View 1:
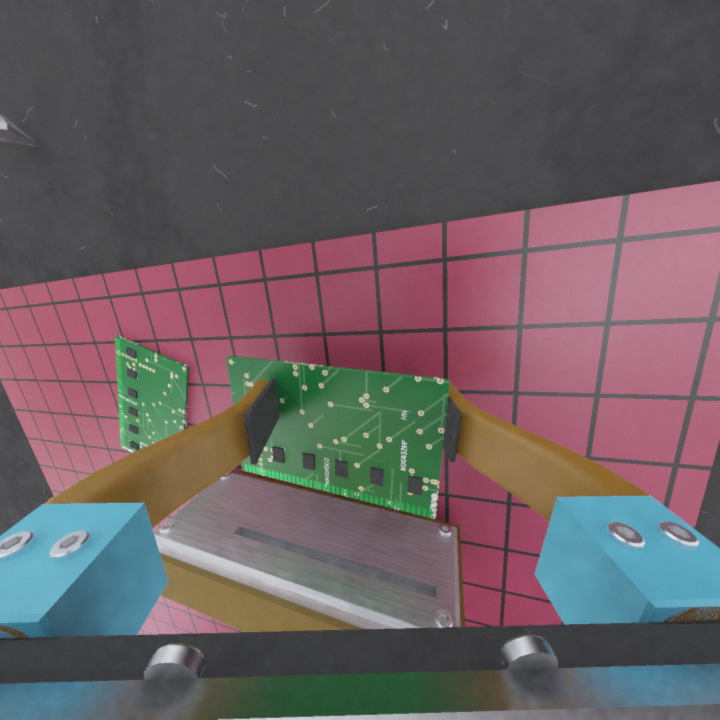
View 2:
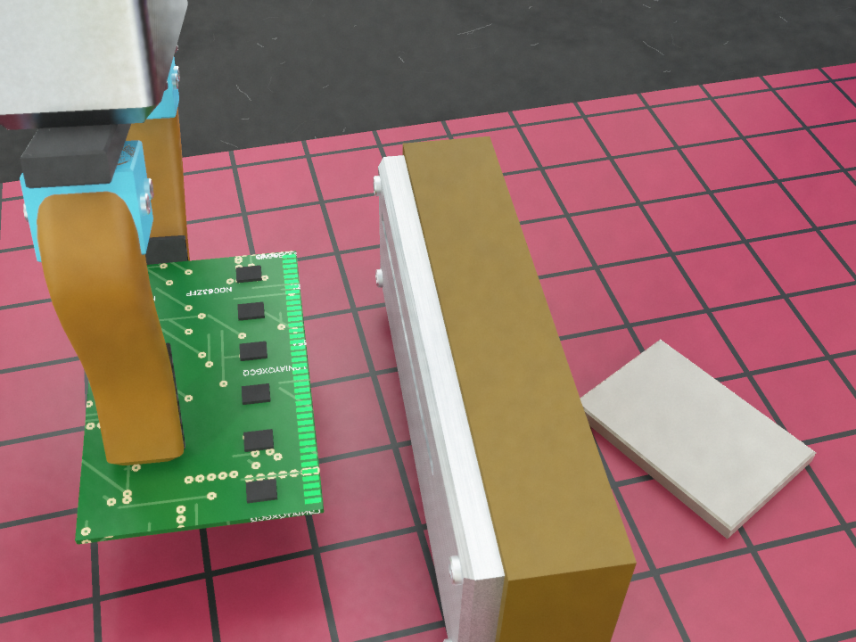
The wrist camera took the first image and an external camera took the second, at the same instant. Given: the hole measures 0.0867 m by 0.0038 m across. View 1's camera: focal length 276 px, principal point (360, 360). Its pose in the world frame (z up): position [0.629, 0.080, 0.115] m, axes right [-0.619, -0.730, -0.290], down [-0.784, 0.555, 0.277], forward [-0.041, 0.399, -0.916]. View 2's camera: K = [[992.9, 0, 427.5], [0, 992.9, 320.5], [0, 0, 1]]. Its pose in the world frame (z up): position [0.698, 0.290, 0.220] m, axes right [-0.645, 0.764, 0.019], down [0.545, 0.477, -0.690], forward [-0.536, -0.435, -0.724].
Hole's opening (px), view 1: (325, 557)
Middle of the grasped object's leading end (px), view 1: (329, 491)
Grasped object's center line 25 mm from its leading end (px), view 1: (327, 437)
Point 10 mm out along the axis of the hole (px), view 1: (324, 538)
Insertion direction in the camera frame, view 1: [0.00, 0.96, 0.29]
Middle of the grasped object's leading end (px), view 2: (308, 367)
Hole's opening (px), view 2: (404, 328)
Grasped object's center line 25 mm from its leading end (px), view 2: (207, 378)
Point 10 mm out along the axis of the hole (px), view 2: (364, 332)
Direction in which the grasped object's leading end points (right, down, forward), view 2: [0.99, -0.10, 0.12]
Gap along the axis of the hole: 0.025 m
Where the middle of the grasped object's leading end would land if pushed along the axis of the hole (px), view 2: (405, 356)
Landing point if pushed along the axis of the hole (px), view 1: (330, 537)
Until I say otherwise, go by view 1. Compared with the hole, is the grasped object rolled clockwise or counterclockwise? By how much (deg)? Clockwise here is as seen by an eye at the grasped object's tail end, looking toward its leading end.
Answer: 1.0° clockwise
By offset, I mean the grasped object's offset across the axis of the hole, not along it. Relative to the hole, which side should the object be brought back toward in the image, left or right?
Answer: Left
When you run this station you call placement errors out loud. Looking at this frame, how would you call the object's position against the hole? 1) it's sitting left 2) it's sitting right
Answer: 2
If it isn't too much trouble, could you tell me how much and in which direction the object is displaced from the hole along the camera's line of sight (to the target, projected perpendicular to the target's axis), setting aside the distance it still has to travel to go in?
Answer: 9 mm away from the camera
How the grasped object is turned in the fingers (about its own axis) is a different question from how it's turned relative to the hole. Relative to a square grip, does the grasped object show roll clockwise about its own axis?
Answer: Yes
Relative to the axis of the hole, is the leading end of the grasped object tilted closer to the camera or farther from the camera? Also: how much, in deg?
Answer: 0.0°
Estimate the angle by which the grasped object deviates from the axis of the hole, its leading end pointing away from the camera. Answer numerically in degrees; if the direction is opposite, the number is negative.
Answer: 0.0
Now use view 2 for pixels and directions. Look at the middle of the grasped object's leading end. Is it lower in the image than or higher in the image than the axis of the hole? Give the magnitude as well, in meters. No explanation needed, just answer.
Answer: 0.007 m lower
